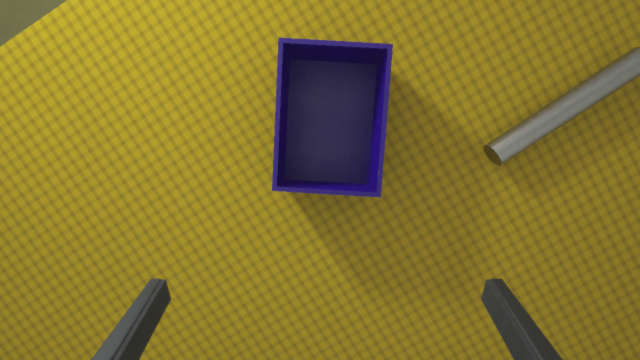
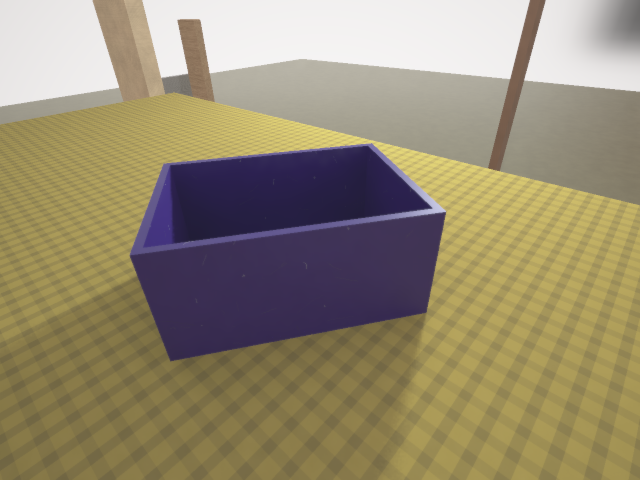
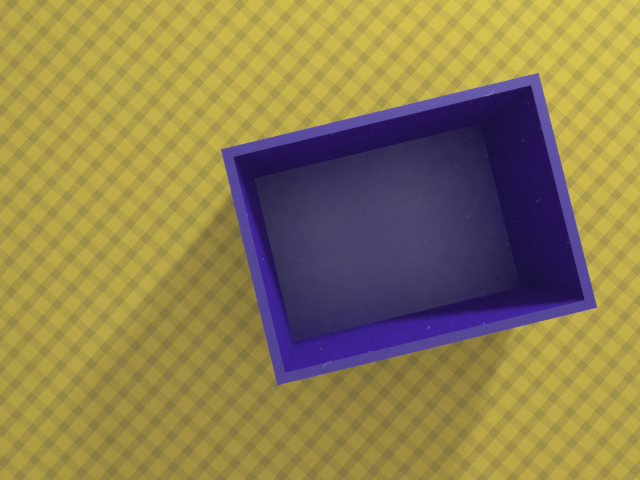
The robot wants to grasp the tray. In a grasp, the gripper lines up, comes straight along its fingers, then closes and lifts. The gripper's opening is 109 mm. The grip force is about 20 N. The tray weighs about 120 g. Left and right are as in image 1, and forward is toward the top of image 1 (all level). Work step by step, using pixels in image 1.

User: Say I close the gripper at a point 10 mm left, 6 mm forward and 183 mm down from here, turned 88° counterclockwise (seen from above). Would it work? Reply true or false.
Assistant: Open fingertips: (312, 252) and (315, 130)
Their height above the table: 53 mm
Way in: clear.
The fingers overlap it by 9 mm from their tips.
Width at the pads: 3 mm
Once gripped, the pads press on it head-on.
Weight: about 120 g
Center of mass: (330, 121)
The pads can hold that.
Answer: true
